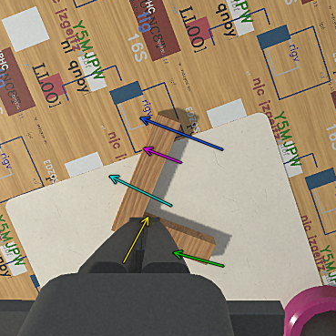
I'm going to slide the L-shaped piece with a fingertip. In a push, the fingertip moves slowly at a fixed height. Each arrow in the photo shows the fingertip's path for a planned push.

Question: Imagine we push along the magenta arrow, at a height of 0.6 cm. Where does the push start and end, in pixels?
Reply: From (180, 162) to (144, 148)

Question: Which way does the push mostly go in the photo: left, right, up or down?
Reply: left

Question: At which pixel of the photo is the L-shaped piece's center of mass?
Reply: (156, 199)

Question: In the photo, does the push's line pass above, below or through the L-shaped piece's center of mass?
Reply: Above it

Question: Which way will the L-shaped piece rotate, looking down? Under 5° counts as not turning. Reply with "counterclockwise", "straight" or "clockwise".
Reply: counterclockwise
